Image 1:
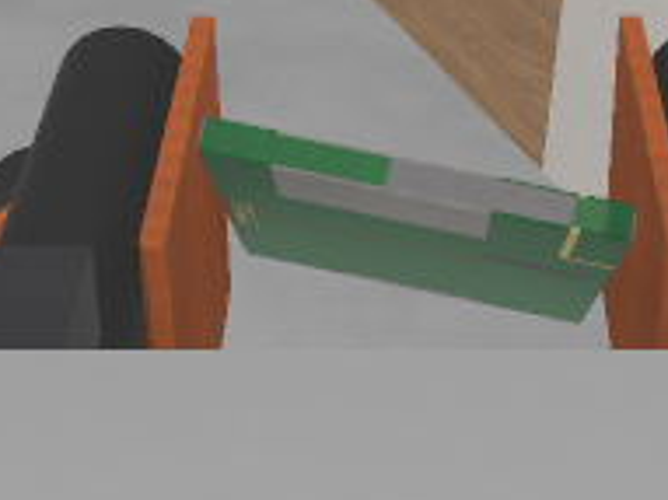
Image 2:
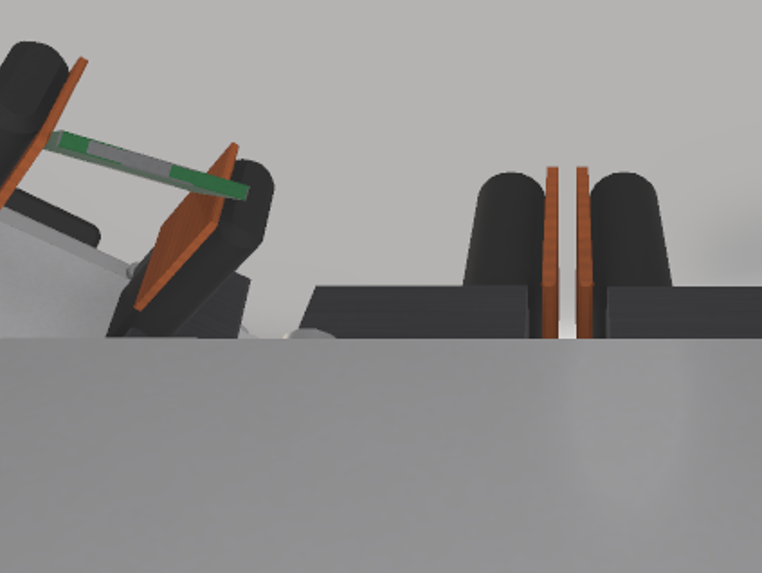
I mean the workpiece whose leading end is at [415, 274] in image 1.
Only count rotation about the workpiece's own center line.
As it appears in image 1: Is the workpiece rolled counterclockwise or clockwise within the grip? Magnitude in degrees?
12° clockwise

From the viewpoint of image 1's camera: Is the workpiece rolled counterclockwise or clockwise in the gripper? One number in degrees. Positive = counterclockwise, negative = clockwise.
-12

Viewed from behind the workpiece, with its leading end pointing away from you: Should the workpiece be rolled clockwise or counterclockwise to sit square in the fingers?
Counterclockwise

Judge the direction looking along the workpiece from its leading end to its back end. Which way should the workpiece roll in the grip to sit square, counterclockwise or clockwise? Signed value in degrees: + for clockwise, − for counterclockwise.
12
